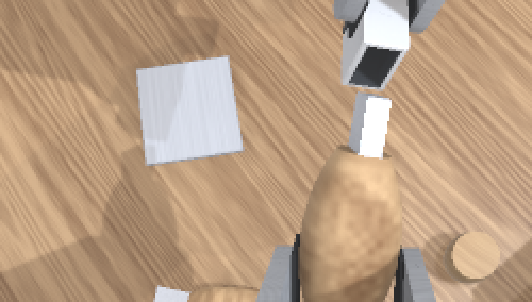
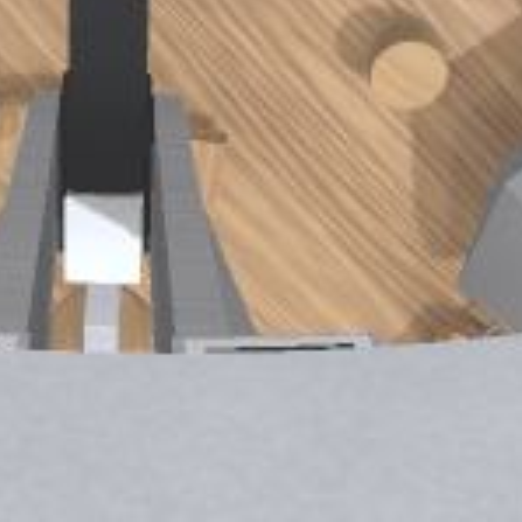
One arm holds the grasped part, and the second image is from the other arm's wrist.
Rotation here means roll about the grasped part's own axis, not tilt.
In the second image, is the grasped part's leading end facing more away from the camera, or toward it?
Toward

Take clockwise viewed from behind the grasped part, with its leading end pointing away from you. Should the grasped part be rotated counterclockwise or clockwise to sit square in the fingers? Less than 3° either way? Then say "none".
Counterclockwise
